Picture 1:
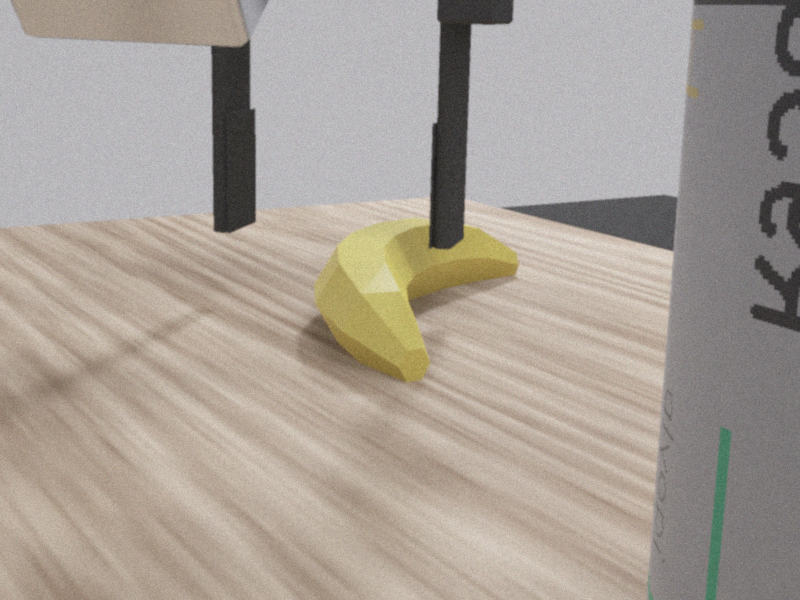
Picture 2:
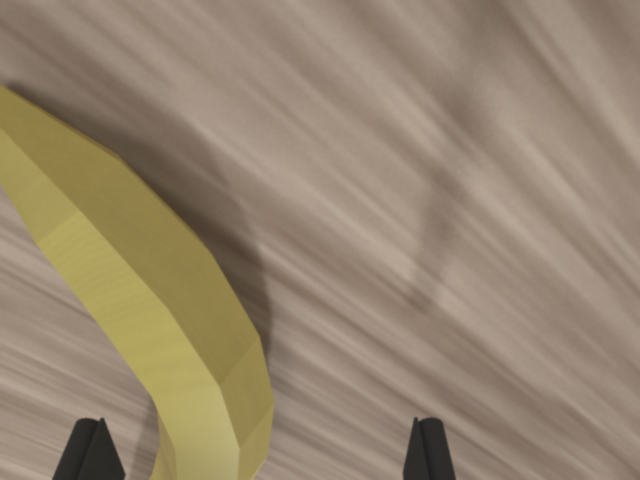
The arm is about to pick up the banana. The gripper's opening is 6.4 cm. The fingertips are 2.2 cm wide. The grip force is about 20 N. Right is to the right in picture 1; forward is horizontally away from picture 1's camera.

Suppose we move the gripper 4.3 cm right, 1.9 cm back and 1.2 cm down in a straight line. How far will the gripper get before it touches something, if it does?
About 3.4 cm
